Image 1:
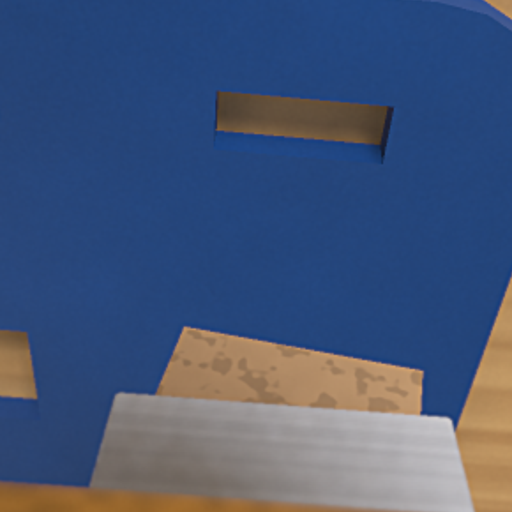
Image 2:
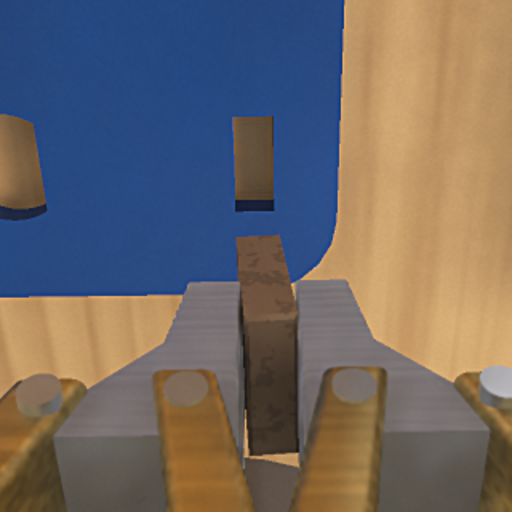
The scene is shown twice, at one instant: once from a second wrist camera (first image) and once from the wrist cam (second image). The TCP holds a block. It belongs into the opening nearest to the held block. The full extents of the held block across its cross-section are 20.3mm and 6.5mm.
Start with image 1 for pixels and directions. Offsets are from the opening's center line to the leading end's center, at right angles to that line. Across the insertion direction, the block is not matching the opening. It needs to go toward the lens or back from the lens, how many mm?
Back from the lens, 1.1 mm.
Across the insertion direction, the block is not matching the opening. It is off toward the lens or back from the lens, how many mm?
Toward the lens, 1.1 mm.
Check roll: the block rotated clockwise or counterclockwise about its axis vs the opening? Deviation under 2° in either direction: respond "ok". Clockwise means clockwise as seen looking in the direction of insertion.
ok
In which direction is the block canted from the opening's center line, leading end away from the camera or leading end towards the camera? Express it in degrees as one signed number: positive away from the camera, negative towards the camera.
5
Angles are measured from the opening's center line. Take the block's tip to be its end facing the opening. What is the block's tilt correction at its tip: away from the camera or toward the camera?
The tip needs 5° toward the camera.
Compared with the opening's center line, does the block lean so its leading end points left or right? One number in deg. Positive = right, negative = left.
9
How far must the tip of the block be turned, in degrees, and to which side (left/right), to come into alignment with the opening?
9 degrees, left
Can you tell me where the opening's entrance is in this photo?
x=301, y=128
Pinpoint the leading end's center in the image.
x=298, y=372
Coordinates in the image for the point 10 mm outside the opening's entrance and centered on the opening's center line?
x=301, y=171
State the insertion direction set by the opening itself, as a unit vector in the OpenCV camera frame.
[0.04, -0.66, 0.75]
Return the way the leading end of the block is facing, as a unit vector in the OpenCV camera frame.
[0.19, -0.59, 0.79]
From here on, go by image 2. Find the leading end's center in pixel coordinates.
x=259, y=294
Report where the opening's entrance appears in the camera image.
x=253, y=165
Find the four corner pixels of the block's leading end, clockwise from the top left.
x=239, y=238, x=275, y=236, x=278, y=348, x=244, y=350
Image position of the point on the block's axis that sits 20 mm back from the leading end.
x=270, y=369
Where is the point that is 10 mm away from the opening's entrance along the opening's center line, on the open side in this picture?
x=253, y=189
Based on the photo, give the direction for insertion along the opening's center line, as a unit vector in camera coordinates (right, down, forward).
[0.00, -0.44, 0.90]
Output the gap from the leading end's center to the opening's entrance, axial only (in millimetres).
43.5 mm
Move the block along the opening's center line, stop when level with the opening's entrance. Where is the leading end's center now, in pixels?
x=258, y=164
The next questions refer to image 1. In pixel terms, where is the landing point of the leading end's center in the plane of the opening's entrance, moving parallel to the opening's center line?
x=300, y=120
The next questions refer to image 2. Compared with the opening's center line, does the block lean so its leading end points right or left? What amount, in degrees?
left, 4°
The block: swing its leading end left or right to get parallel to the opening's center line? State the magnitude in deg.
right, 4°
